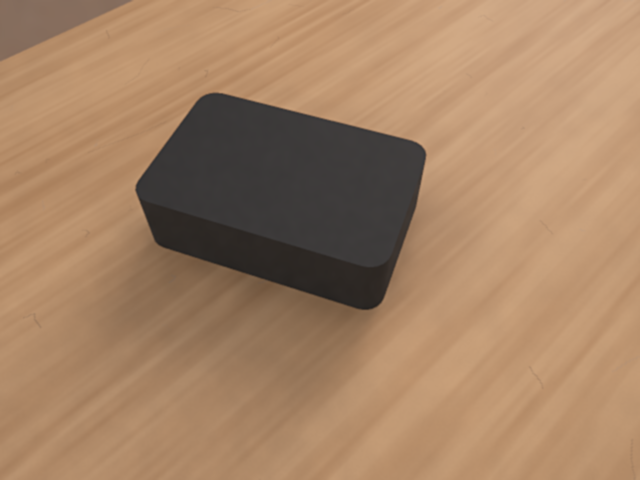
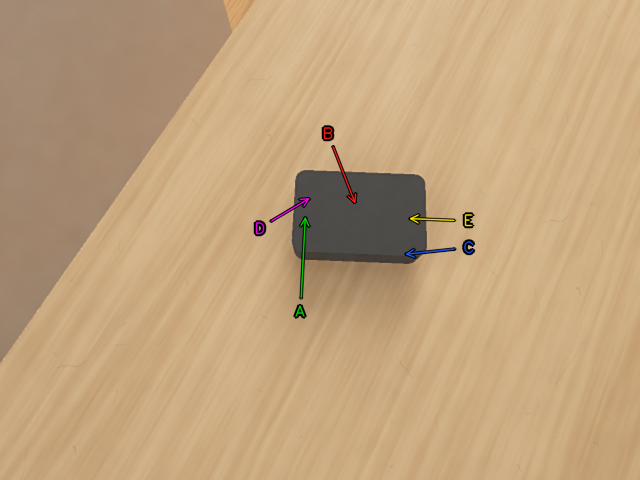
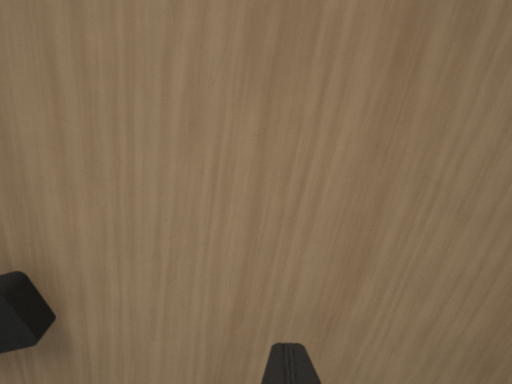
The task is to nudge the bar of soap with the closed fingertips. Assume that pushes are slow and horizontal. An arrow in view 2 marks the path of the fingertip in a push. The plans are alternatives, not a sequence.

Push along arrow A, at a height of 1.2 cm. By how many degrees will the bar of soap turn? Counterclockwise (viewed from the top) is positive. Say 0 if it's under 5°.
-25

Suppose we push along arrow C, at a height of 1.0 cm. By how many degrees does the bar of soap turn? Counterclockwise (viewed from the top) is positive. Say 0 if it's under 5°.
-12

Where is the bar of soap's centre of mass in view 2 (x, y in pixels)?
(358, 217)

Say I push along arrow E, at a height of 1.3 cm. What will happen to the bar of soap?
It slides along with almost no turn.
